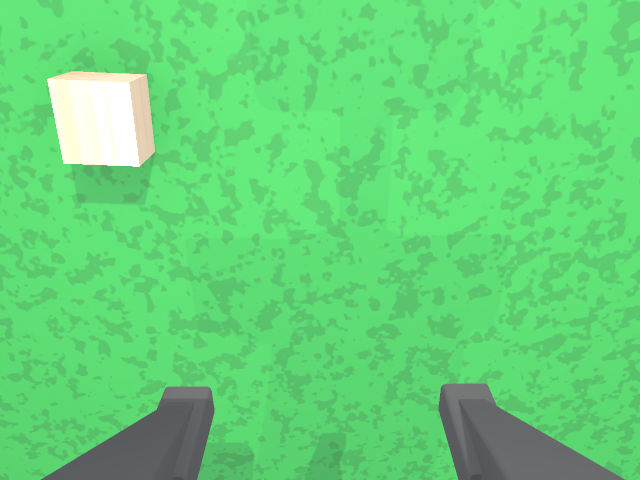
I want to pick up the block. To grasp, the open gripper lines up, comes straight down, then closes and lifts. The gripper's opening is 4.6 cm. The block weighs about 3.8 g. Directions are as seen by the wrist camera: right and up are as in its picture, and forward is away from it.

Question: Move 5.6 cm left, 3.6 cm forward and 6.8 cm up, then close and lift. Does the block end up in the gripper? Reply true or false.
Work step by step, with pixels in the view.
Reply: Open fingertips: (41, 111) and (206, 108)
Their height above the table: 0.4 cm
Way in: clear.
The fingers overlap it by 1.0 cm from their tips.
Width at the pads: 2.0 cm
Once gripped, the pads press on it head-on.
Weight: about 3.8 g
Center of mass: (105, 118), 0.2 cm horizontally from the middle of where it's gripped
The pads can hold that.
Answer: true

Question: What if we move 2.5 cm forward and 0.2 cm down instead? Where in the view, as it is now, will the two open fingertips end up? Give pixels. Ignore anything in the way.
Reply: (234, 375) and (415, 373)

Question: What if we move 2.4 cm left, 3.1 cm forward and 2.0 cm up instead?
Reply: (149, 286) and (322, 284)

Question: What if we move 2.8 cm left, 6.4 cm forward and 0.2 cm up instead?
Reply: (170, 333) and (308, 331)

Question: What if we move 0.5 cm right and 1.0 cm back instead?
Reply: (230, 416) and (480, 413)

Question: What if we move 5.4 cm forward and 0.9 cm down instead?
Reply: (250, 373) and (397, 372)

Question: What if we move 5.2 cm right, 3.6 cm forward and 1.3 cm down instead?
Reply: (428, 405) and (595, 403)
